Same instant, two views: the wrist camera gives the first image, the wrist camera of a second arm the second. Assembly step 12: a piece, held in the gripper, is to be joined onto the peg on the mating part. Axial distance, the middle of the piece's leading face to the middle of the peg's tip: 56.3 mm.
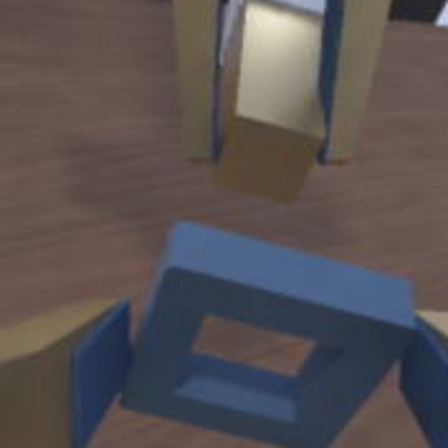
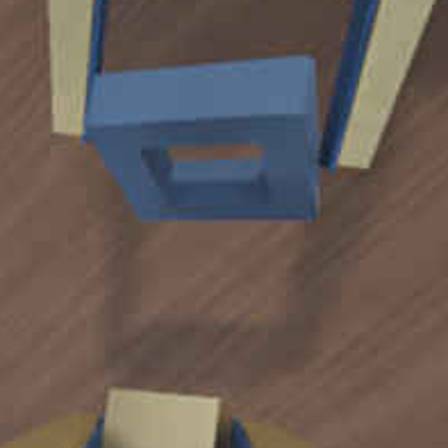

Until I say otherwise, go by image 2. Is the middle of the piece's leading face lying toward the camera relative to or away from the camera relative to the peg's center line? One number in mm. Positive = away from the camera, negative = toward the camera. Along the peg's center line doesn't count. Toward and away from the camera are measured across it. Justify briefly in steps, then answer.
Image 2: leading end at (208, 177), peg at (175, 404)
Image 1: leading end at (256, 325), peg at (265, 162)
Let g be the gap along the axis, d the offset away from image 2's camera, and s the offset to the right in image 2
s ≈ 0.2 mm
In image 2 it looks 55.3 mm out along the axis: 0.99 g - 0.16 d = 55.3
In image 1 it looks 34.8 mm out along the axis: 0.6 g + 0.8 d - 0.03 s = 34.8
Solving: g = 56.1 mm, d = 1.4 mm
Answer: 1.4
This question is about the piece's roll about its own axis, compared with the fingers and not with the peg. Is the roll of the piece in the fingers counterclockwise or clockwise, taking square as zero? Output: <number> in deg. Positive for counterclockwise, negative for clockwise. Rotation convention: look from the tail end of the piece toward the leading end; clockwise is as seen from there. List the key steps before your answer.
Across its leading end, its midline runs from (114, 179) to (312, 174)
Square in the fingers, that would run from (109, 164) to (309, 189)
So it's rolled about 18° clockwise
Answer: -18
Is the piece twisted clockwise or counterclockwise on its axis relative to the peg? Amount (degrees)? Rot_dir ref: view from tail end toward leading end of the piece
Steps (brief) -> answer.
Across its leading end, its midline runs from (114, 179) to (312, 174)
Matched to the peg, that would run from (114, 179) to (312, 174)
So it's rolled about 0°
Answer: 0°
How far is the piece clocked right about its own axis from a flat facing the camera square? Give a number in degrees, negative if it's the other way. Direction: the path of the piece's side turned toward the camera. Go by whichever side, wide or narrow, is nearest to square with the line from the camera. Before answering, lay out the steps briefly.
Across its leading end, its midline runs from (114, 179) to (312, 174)
Square to the camera, that would run from (109, 167) to (310, 187)
So it's rolled about 15° left
Answer: -15
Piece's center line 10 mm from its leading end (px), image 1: (254, 362)
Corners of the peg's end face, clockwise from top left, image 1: (235, 113), (325, 138), (292, 205), (209, 183)
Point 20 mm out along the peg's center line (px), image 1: (263, 210)
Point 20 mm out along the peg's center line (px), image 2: (187, 319)
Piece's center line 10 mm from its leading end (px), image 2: (213, 139)
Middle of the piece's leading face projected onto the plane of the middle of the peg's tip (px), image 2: (176, 405)
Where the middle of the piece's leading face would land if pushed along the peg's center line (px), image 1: (264, 166)
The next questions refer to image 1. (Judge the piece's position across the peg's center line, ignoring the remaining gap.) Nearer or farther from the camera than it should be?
farther
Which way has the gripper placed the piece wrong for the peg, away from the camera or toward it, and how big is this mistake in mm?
Away from the camera, 1.4 mm.
